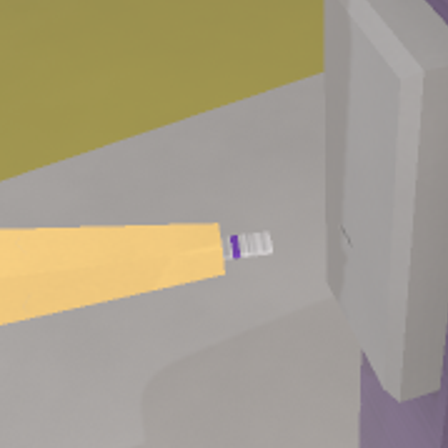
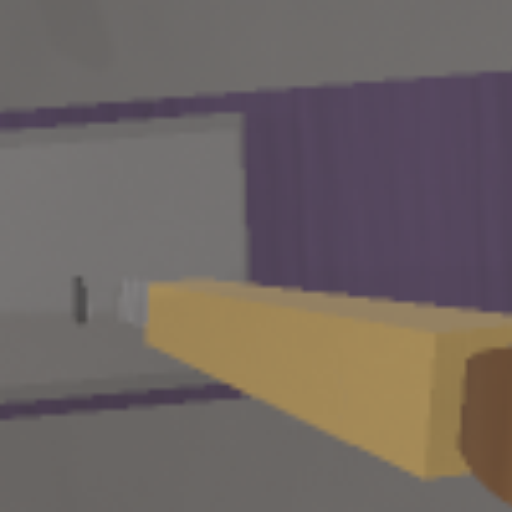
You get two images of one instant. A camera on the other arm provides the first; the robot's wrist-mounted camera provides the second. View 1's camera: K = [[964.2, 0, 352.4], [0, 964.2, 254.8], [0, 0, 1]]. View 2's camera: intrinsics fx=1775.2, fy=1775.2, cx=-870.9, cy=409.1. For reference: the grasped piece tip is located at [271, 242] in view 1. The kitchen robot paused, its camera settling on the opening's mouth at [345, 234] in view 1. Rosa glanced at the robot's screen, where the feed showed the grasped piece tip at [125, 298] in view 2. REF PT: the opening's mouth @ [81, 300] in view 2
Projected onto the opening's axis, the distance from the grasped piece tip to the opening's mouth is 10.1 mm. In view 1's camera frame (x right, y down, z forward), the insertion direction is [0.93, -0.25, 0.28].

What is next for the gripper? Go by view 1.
Swing the grasped piece's back end 7.2° toward the bottom of the picture and 7.1° nearer to the camera, pivoting on its leading end. Move the grasped piece 0.0014 m toward the bottom of the picture and 0.0019 m further from the camera. Then guide it straight in.
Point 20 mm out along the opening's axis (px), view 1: [194, 273]
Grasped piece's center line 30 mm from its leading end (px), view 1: [22, 273]
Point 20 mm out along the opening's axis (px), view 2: [232, 299]
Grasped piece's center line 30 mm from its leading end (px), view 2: [397, 374]
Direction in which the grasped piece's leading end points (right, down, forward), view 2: [-0.07, -0.23, 0.97]
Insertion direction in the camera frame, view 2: [-0.06, -0.06, 1.00]
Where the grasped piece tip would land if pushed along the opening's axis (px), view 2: [55, 298]
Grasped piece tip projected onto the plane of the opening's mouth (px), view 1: [346, 223]
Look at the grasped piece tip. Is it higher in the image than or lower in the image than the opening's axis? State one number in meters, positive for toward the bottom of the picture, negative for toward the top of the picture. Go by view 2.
-0.0002
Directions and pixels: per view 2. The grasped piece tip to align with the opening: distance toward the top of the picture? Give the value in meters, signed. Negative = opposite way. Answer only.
-0.0002
